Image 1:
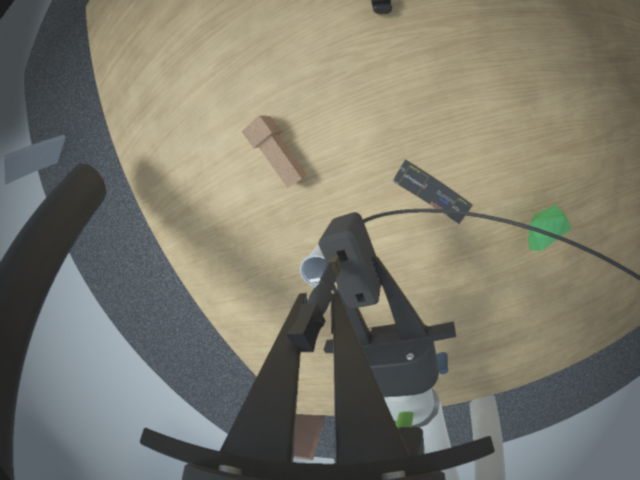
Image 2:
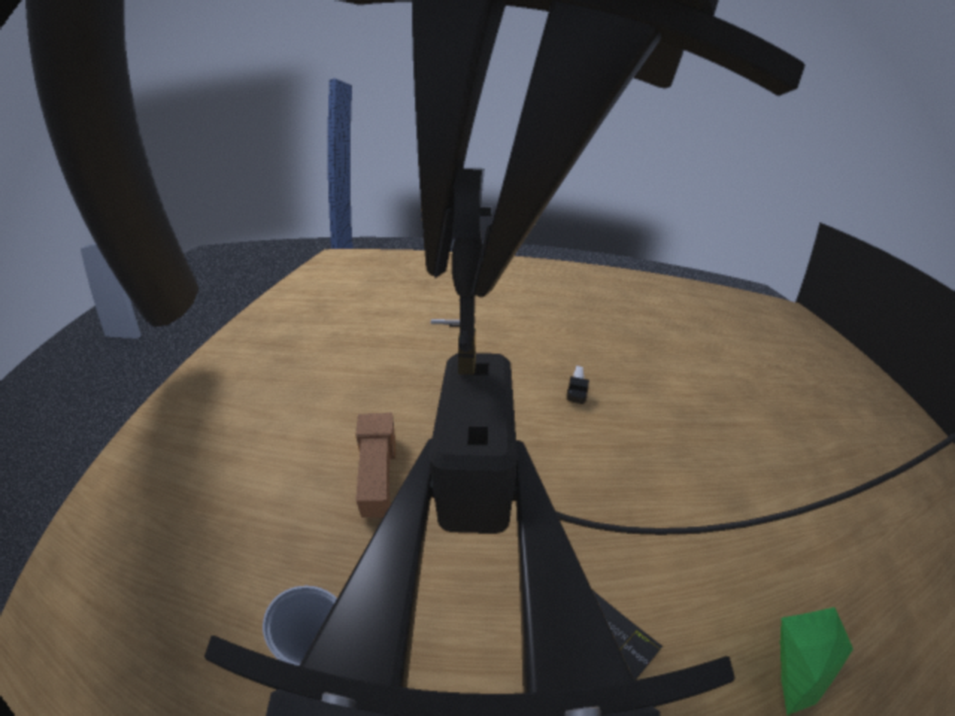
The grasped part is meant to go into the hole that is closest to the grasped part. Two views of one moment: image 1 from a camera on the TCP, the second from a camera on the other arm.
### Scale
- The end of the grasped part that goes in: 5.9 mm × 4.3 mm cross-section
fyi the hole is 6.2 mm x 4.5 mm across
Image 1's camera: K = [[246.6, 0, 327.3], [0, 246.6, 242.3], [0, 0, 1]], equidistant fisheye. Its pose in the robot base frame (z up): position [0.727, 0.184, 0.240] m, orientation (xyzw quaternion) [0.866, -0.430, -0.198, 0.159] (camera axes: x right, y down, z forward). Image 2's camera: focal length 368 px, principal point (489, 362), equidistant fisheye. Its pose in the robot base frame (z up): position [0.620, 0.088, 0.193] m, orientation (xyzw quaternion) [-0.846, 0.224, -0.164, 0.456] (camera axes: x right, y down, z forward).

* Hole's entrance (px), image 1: (342, 255)
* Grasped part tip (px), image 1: (336, 261)
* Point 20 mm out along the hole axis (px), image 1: (332, 279)
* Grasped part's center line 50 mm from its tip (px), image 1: (303, 336)
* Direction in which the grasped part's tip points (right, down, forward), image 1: [0.25, -0.45, 0.86]
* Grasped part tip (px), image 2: (467, 369)
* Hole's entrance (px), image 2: (481, 369)
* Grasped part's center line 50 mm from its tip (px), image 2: (469, 183)
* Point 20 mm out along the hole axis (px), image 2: (482, 304)
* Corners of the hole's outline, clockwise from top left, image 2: (473, 363), (489, 363), (488, 375), (472, 374)
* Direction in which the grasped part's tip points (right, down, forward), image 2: [-0.03, 0.85, 0.52]
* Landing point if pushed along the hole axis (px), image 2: (467, 372)
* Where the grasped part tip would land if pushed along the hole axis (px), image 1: (336, 260)
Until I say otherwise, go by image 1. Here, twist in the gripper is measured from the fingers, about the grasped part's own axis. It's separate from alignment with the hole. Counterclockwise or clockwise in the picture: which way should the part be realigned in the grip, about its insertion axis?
clockwise
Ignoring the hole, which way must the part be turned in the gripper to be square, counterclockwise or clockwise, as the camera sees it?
It must be turned clockwise in the gripper.
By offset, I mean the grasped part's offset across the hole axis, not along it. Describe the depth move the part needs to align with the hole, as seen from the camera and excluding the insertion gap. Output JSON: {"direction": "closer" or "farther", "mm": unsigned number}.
{"direction": "closer", "mm": 3.9}
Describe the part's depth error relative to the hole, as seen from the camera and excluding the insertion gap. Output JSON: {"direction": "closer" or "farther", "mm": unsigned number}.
{"direction": "farther", "mm": 3.9}
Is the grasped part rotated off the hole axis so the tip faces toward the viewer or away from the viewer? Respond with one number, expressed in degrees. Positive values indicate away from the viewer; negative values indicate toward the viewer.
+1
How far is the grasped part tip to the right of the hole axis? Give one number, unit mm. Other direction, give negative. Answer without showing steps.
-1.7
